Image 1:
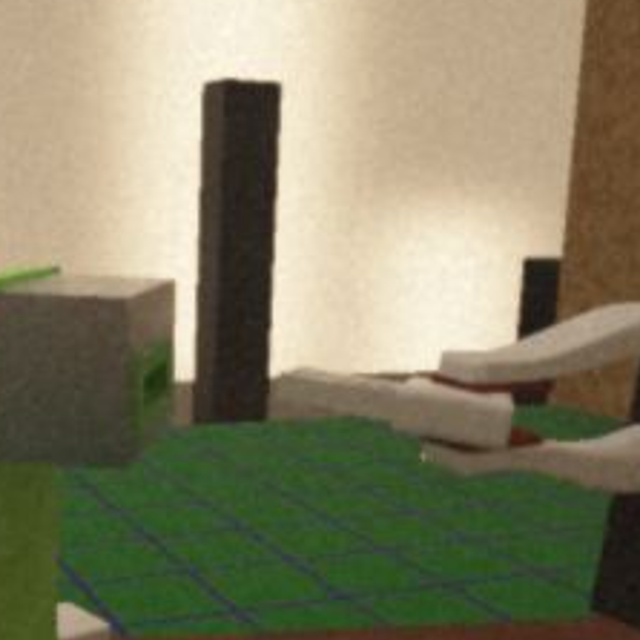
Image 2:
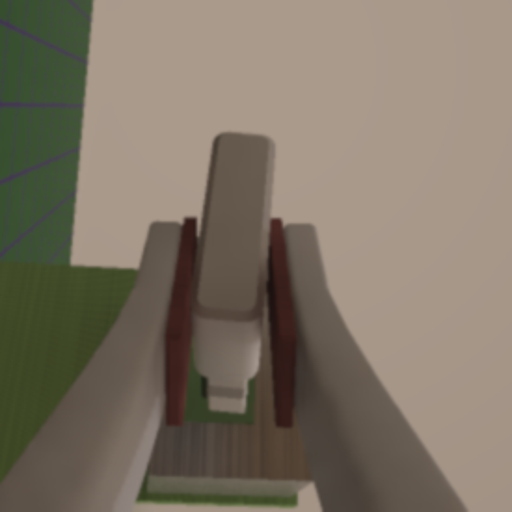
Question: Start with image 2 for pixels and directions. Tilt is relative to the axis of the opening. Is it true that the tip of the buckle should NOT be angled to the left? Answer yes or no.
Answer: no
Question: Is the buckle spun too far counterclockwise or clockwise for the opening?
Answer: Clockwise
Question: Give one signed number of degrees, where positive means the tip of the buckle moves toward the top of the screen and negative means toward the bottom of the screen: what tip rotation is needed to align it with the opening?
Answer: 7
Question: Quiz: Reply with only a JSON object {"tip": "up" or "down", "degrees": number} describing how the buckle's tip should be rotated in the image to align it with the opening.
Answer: {"tip": "up", "degrees": 7}
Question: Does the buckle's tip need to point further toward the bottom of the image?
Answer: No
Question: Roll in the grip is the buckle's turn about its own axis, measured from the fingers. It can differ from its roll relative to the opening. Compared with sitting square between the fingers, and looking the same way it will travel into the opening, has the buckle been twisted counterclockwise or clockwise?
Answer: clockwise
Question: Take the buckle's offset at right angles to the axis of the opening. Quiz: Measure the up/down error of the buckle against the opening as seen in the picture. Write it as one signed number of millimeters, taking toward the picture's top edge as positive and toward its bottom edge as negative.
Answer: -9 mm
